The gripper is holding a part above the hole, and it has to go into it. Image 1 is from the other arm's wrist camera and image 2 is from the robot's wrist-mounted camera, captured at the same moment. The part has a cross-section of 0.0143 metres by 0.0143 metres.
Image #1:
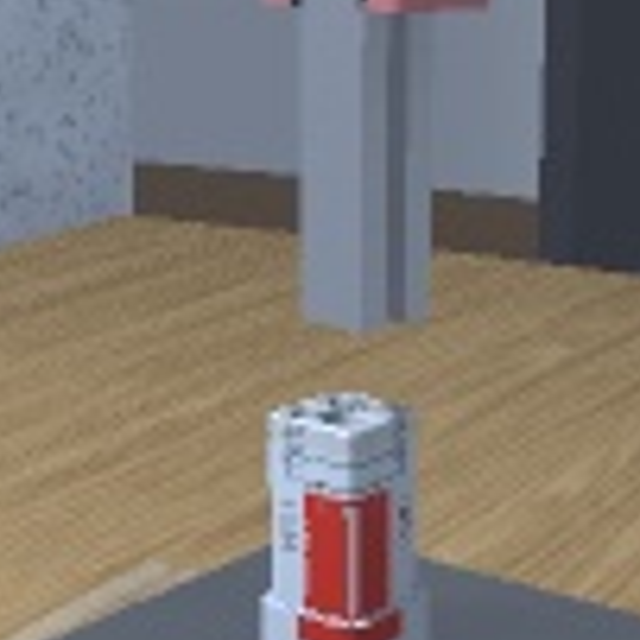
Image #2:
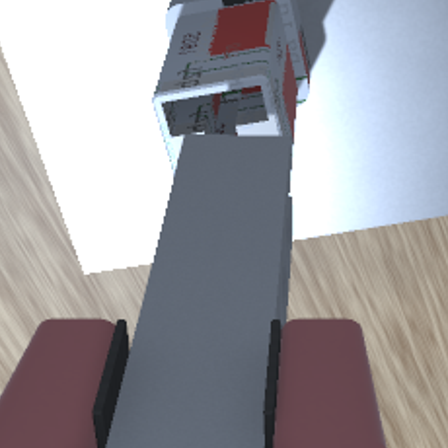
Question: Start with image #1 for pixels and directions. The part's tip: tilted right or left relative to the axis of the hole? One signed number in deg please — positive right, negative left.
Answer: 0

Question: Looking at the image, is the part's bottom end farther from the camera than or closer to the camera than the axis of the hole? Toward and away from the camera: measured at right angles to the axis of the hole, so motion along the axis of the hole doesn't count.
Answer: closer

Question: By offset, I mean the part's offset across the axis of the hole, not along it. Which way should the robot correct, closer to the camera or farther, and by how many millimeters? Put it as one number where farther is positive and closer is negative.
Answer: +2 mm

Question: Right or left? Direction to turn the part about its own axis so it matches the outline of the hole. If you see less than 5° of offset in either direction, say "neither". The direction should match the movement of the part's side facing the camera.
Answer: right

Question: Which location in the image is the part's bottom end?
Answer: x=364, y=318

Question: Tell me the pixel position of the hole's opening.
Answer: x=343, y=410

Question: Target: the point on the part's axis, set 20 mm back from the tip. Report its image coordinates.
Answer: x=365, y=193

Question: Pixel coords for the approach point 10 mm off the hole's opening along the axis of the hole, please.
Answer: x=343, y=350

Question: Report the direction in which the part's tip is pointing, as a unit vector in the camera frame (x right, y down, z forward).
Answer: [-0.03, 0.94, 0.34]

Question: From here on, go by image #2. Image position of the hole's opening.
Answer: x=222, y=139

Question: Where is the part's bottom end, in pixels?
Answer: x=240, y=182

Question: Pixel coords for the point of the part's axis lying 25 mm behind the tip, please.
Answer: x=225, y=279

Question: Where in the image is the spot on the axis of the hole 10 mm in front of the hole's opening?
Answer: x=216, y=170

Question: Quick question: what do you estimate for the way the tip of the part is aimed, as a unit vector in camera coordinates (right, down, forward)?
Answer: [0.00, -0.57, 0.82]

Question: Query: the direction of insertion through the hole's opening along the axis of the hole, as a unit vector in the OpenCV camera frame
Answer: [0.00, -0.57, 0.82]

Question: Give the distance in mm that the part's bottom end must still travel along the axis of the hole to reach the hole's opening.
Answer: 16 mm

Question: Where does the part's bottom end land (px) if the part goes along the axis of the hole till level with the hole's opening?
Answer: x=247, y=132

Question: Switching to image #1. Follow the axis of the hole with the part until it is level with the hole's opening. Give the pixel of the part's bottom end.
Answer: x=364, y=414
